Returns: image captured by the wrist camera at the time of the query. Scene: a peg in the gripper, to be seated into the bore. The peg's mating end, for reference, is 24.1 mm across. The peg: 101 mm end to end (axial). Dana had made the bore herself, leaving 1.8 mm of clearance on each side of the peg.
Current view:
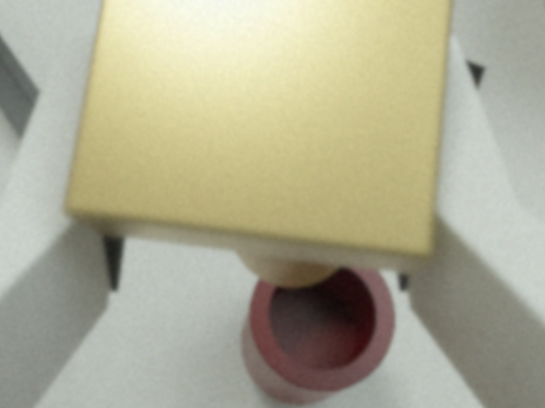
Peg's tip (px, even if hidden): [292, 223]
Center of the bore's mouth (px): [322, 314]
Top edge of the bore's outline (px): [321, 259]
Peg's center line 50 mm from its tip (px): [284, 172]
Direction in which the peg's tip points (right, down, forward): [0.06, 0.28, 0.96]

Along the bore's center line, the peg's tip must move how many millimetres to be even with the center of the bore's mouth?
Hard to tell from nearly end-on: about 53 to 78 mm. A look from the side would help.
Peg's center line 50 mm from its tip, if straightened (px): [323, 137]
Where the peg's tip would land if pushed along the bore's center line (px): [269, 283]
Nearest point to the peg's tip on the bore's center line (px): [363, 263]

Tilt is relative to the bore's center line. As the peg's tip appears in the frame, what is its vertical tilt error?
Tip tilted up

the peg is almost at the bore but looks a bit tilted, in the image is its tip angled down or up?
its tip is angled up.

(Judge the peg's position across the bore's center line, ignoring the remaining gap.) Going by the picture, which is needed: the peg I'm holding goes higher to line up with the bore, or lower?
lower

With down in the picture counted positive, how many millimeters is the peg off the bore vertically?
-7.5 mm

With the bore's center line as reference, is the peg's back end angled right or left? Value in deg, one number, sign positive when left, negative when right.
6.3

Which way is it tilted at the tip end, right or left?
right
